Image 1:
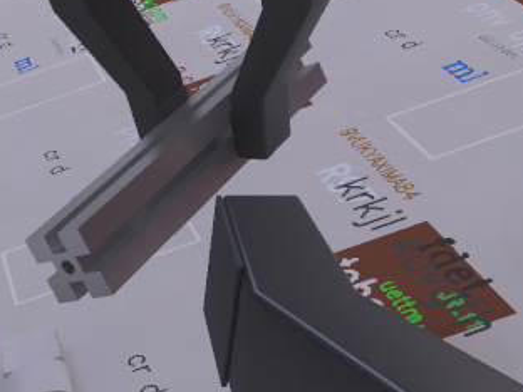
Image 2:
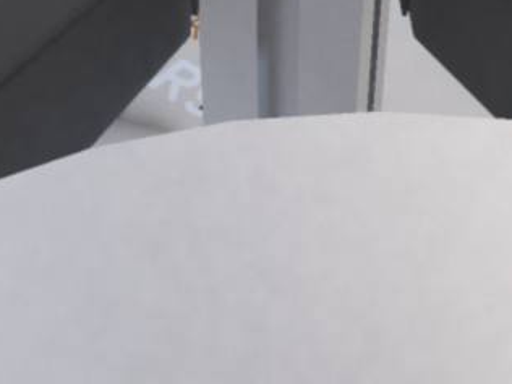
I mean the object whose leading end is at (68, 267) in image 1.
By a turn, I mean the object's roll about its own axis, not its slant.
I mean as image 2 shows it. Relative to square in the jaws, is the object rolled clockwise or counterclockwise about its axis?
Clockwise
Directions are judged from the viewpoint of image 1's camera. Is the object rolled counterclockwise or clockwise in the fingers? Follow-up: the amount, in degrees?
17.6° counterclockwise
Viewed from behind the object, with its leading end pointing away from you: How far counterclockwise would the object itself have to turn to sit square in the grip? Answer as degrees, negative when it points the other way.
17.6
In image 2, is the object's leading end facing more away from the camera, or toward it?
Away
